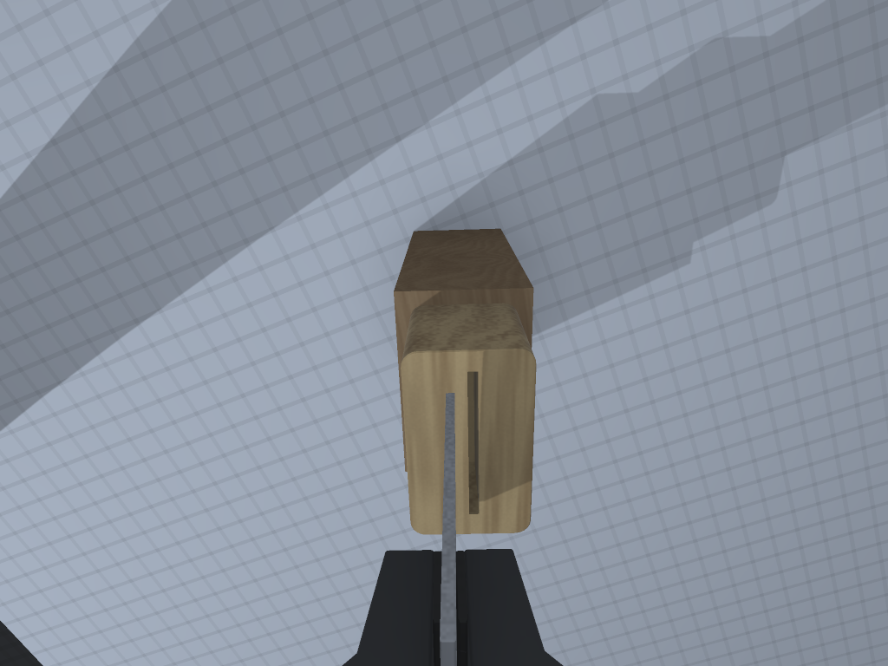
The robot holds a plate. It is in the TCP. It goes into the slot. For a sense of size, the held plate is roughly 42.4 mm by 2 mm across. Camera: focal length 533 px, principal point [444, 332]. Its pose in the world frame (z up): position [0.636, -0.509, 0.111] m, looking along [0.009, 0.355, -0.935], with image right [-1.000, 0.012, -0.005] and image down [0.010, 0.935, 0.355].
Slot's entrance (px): [473, 446]
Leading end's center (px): [451, 468]
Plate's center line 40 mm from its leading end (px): [450, 609]
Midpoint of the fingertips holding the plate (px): [449, 599]
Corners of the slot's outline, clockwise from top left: [467, 371], [478, 371], [479, 514], [469, 514]
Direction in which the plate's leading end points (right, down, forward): [0.02, -0.39, 0.92]
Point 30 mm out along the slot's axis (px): [480, 526]
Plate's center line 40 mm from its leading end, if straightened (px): [453, 603]
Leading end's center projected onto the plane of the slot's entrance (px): [450, 448]
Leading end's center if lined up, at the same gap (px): [475, 466]
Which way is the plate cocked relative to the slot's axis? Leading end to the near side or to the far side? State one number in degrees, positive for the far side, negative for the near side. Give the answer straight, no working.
-2.1
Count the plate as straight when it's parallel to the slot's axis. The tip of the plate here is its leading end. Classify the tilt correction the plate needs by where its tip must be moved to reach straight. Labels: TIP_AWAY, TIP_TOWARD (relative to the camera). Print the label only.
TIP_AWAY
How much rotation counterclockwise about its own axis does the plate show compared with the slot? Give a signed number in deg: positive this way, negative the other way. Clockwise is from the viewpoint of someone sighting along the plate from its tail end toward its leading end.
-0.8
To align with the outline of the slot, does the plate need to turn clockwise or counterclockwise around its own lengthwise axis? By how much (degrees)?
Counterclockwise, 0.8°
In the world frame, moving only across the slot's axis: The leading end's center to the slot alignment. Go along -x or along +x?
-x
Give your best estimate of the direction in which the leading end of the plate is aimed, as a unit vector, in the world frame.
[-0.01, -0.04, -1.00]
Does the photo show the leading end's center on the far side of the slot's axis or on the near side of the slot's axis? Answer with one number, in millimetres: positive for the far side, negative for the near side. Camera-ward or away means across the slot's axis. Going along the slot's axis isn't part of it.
0.2
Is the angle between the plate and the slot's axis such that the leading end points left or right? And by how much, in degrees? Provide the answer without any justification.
Right, 0.7°
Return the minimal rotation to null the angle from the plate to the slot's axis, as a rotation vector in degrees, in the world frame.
[2, -1, 0]
